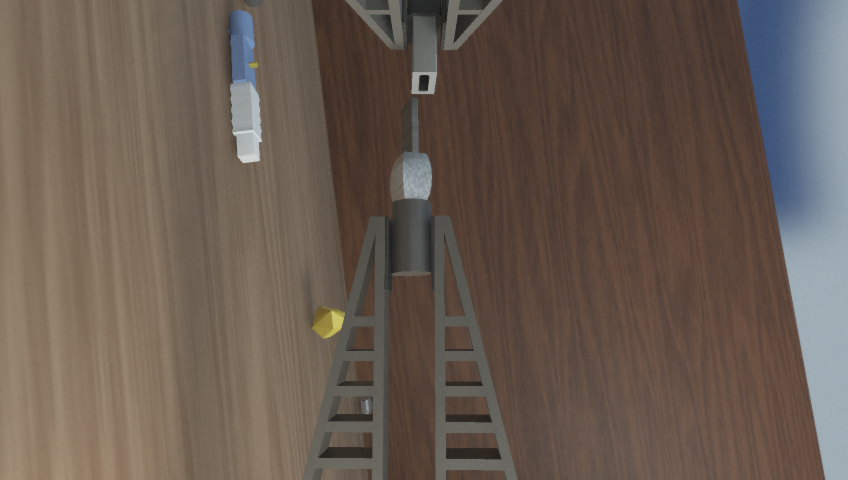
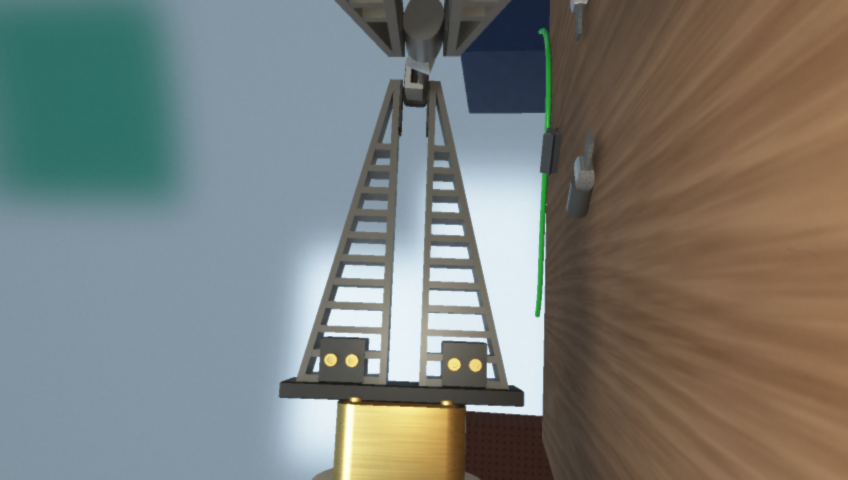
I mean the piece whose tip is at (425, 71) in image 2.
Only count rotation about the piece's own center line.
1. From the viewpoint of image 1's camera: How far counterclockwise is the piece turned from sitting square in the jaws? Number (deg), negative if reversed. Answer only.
-22
